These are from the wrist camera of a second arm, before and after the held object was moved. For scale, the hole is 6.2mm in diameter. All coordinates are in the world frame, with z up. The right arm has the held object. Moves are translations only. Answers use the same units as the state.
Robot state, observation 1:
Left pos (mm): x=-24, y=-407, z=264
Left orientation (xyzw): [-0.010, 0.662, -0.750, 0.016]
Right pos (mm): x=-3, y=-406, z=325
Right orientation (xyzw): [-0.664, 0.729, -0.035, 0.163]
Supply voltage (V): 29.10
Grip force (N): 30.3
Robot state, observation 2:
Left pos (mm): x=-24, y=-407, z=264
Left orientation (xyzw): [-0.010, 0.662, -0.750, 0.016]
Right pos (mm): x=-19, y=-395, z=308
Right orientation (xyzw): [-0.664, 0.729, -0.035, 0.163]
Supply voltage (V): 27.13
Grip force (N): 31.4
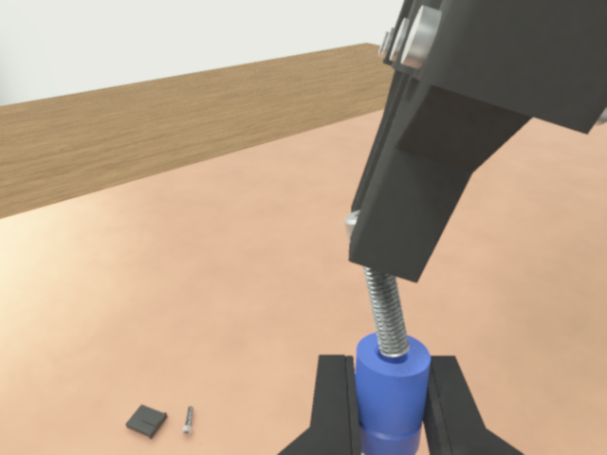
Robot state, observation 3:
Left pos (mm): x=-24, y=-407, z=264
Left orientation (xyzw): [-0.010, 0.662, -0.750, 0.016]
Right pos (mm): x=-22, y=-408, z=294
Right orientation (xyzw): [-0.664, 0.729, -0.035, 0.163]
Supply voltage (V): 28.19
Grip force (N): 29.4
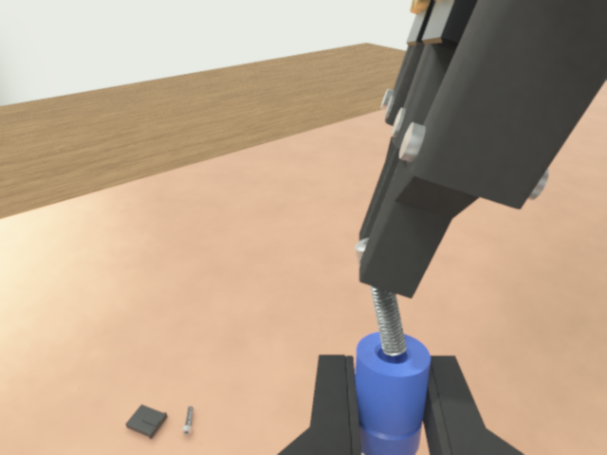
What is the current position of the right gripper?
x=-22, y=-408, z=294

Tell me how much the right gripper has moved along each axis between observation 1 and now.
x=-19, y=-2, z=-31
